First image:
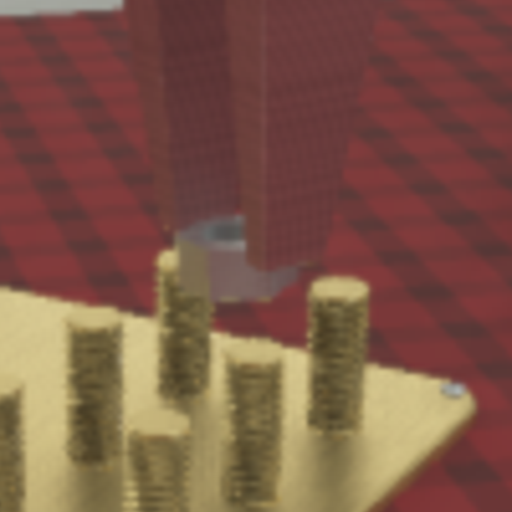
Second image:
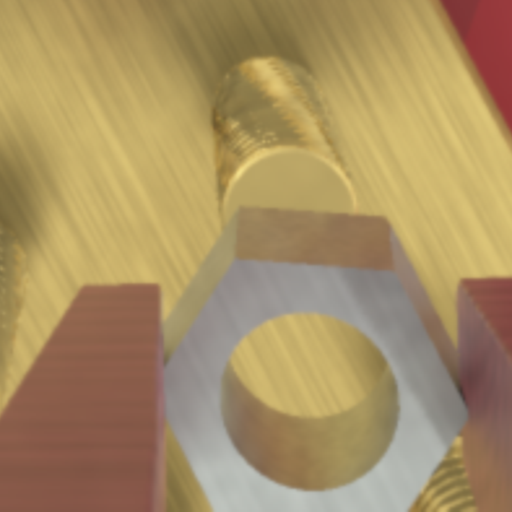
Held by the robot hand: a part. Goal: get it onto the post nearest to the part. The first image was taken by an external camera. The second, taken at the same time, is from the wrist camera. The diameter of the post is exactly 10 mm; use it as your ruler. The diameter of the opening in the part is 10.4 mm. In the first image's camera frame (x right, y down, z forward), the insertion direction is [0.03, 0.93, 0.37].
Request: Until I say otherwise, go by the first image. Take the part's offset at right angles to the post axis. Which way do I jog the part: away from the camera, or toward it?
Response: away
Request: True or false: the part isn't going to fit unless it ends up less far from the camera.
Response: False
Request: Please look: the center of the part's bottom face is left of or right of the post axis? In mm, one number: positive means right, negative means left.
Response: -3
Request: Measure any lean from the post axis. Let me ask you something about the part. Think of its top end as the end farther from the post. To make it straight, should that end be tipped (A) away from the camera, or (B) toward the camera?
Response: B
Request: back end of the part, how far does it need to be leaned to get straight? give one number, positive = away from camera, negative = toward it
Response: -2°
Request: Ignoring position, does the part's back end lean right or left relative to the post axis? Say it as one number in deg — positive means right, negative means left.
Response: -4
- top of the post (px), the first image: (254, 350)
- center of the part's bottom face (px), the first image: (238, 284)
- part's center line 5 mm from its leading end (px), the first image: (236, 253)
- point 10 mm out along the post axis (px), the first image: (255, 290)
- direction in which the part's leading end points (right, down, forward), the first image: [0.09, 0.94, 0.32]
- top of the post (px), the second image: (290, 216)
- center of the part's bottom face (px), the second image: (307, 335)
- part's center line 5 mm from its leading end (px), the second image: (308, 373)
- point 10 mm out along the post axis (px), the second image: (302, 271)
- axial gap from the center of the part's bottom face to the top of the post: 12 mm
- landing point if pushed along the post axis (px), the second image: (293, 264)
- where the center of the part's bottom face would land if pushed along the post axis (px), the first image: (237, 354)
